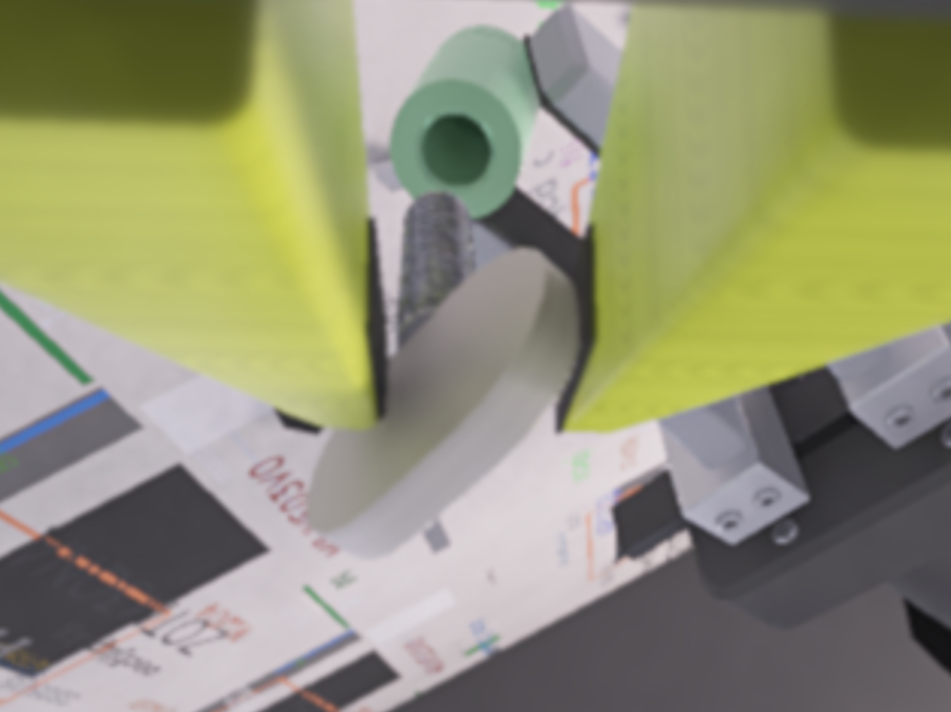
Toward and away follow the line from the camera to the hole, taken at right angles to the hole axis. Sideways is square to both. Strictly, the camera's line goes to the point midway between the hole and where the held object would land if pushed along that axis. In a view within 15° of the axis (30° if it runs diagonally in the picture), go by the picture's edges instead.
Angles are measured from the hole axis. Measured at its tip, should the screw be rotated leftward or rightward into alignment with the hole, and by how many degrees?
Rightward, 9.3°

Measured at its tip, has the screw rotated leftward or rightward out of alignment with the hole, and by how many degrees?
Leftward, 9.3°

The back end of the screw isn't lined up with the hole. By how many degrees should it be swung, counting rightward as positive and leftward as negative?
-9.3°

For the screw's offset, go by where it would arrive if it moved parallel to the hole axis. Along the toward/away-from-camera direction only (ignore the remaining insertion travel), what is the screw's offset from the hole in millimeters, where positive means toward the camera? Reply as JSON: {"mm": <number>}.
{"mm": -4}

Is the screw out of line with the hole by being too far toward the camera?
No
